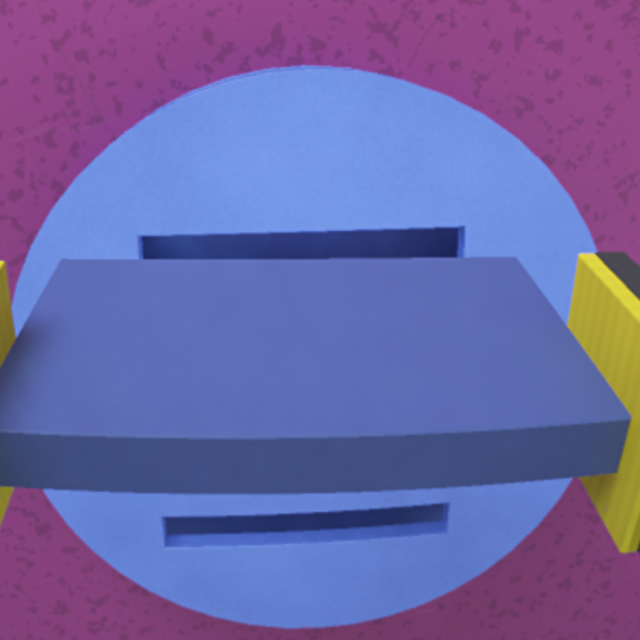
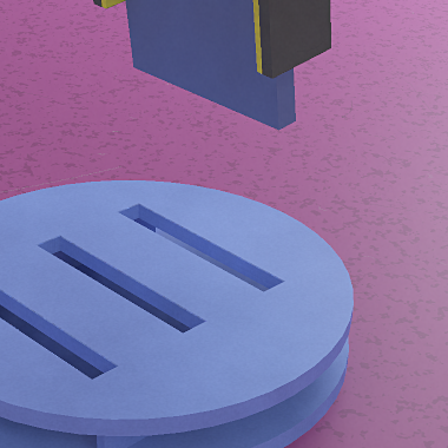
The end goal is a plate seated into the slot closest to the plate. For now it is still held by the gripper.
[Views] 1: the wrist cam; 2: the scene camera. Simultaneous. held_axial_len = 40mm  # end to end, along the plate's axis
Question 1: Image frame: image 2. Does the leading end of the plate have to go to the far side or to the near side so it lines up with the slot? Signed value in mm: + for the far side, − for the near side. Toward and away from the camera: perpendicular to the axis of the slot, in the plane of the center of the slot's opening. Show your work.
Image 2: leading end at (211, 93), slot at (197, 245)
Image 1: leading end at (290, 282), slot at (304, 253)
Let g be the gap along the axis, d the offset away from image 2's camera, and s the offset to the right in image 2
s ≈ 2.7 mm
In image 2 it looks 44.6 mm out along the axis: 0.87 g + 0.5 d = 44.6
In image 1 it looks 3.2 mm out along the axis: 0.28 g - 0.82 d - 0.5 s = 3.2
Solving: g = 45.5 mm, d = 10.0 mm
Final answer: -10.0

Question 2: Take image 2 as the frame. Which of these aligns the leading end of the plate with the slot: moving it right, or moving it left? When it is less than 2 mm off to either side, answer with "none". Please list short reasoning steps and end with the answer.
Leading end at (211, 93), slot at (197, 245)
Gap along the axis ≈ 45.7 mm
Pushed straight in, it lands at (207, 229)
Its miss has a component of 8.8 px right
Scale that way ≈ 3.25 px/mm
Offset = 8.8 / 3.25 = 2.7 mm
Final answer: left

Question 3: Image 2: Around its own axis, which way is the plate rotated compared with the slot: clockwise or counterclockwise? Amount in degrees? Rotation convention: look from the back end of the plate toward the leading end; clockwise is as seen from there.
1 degree clockwise

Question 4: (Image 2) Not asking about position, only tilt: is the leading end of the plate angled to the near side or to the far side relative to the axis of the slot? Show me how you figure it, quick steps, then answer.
If it were straight, the plate would be seen about 67° from end-on
It's seen about 63° from end-on
Its back end leans 67 - 63 = 4° to the near side, so its leading end points to the far side
Final answer: far side
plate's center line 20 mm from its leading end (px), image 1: (296, 355)
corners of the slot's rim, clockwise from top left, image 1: (137, 236), (465, 227), (463, 268), (140, 279)
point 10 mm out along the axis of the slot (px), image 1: (308, 268)
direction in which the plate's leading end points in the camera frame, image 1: [-0.05, -0.32, 0.94]
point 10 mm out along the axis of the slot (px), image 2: (198, 216)
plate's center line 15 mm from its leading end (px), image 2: (207, 46)
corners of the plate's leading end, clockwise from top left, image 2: (133, 68), (150, 60), (295, 121), (278, 130)
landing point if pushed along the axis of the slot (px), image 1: (276, 209)

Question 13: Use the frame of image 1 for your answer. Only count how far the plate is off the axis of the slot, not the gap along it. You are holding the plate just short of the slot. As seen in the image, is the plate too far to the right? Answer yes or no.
No

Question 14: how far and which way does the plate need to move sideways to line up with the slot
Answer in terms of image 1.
5.2 mm right

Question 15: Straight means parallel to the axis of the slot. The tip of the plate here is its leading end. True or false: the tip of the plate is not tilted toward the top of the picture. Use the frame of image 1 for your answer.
False

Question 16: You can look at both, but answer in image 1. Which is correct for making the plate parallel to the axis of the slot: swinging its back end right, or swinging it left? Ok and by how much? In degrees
1 degree right

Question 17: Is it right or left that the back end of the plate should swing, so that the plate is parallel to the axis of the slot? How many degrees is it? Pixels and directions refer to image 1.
1 degree right
